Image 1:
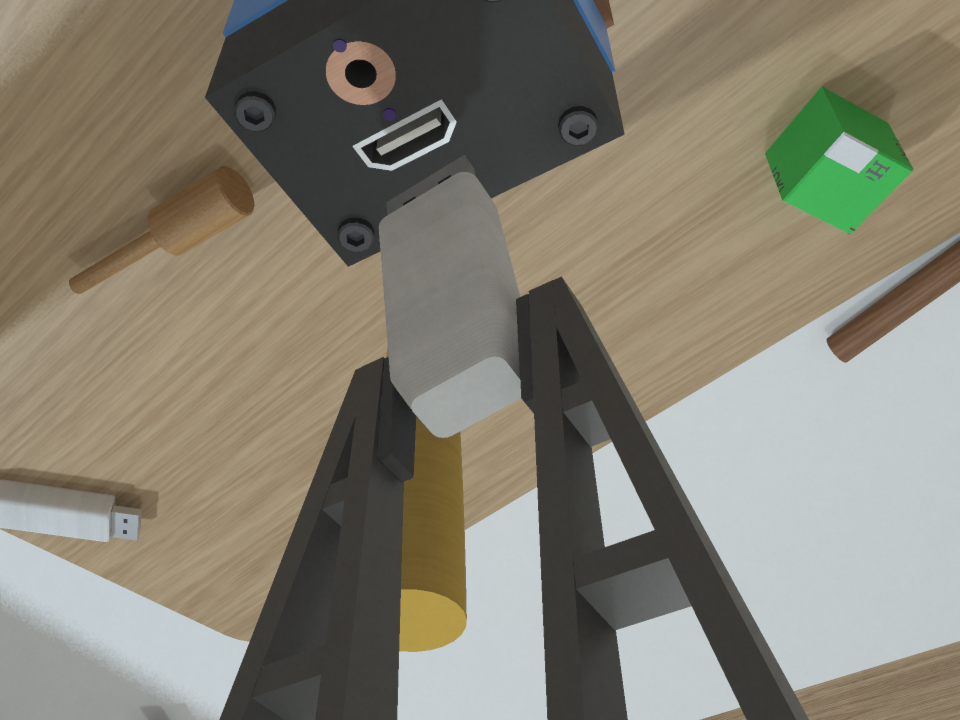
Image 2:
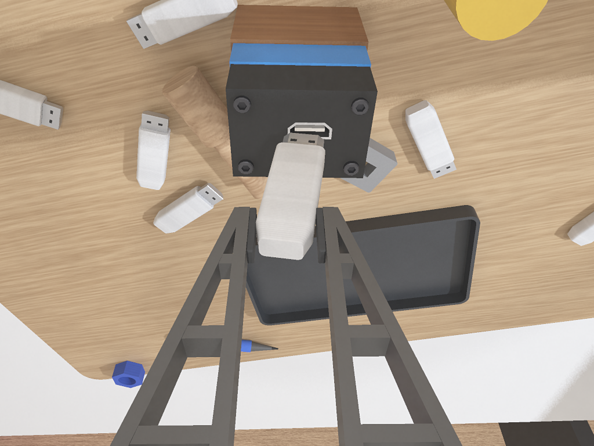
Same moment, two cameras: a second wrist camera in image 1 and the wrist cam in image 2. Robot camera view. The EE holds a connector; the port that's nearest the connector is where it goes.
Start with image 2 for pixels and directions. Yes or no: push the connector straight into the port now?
No. Swing the connector's tail end 9° right and 2° toward the camera, pivoting on its tip. Shift the connector 0.0022 m right and 0.0039 m away from the camera. Then guide it straight in.

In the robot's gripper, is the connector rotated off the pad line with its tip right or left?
Right

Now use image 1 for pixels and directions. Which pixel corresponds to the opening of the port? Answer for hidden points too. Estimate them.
(408, 139)

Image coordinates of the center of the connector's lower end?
(432, 189)

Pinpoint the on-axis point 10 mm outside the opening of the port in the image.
(405, 175)

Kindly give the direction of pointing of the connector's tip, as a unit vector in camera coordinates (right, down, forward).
[-0.11, -0.60, 0.80]

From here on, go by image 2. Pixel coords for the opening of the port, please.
(309, 130)

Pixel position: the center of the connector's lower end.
(304, 138)

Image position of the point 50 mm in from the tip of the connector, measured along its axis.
(281, 247)

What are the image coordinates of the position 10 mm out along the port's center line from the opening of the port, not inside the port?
(310, 146)

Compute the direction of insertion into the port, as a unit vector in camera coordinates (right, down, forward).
[-0.01, -0.69, 0.72]

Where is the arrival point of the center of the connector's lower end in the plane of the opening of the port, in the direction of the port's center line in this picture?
(303, 122)

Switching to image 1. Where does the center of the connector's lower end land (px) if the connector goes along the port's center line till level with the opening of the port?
(434, 149)

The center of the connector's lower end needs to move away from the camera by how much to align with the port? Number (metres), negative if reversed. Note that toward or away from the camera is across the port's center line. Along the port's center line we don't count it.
-0.0015

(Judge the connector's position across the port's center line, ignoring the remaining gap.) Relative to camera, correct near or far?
Near
